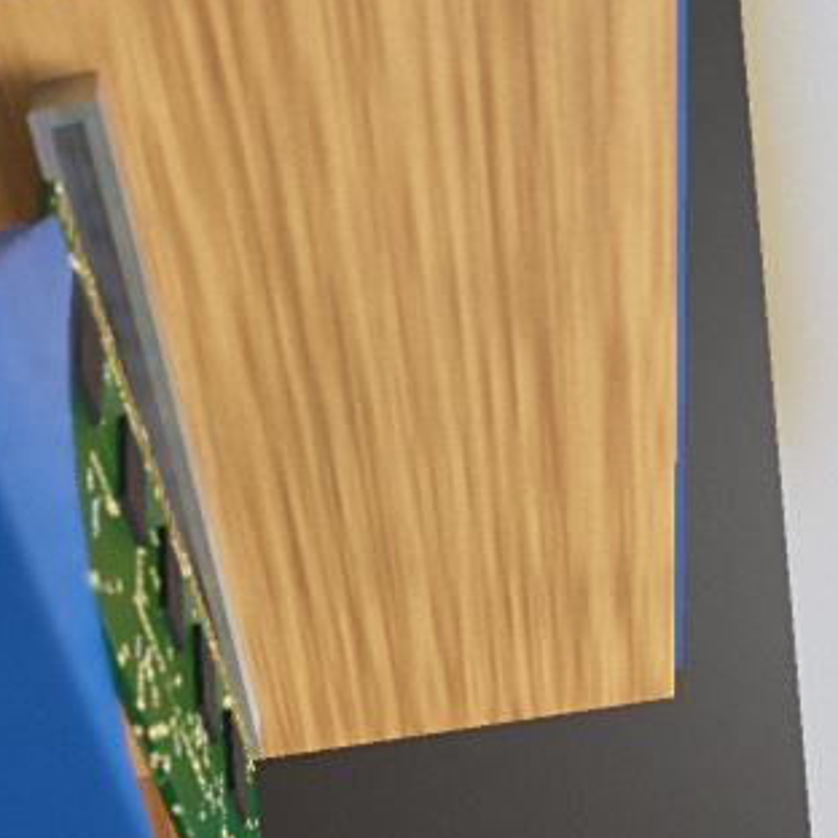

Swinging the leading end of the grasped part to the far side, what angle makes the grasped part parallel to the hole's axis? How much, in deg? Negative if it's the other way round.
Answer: 5

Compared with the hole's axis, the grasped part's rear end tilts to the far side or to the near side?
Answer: far side

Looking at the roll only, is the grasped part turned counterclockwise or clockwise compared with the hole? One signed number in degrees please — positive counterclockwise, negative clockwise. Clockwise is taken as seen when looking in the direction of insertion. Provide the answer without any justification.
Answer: 2

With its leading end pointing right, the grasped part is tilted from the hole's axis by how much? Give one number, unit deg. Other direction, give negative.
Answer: -1

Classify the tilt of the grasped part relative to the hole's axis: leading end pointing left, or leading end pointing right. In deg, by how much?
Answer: 1 deg left

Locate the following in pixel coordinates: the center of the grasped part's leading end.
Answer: (163, 509)

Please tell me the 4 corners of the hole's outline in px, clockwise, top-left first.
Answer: (51, 132), (84, 125), (245, 745), (220, 748)

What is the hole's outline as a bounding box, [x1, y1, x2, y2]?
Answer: [51, 125, 245, 748]

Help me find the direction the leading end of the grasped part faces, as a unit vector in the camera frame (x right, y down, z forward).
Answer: [-0.01, -0.72, 0.69]

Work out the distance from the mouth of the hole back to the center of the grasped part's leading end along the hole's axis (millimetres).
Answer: 3.8

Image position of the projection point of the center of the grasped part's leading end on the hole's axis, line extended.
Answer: (163, 508)

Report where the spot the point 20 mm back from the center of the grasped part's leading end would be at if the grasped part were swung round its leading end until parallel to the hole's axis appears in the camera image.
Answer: (163, 636)

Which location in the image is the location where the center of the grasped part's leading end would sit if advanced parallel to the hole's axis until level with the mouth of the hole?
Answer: (163, 488)
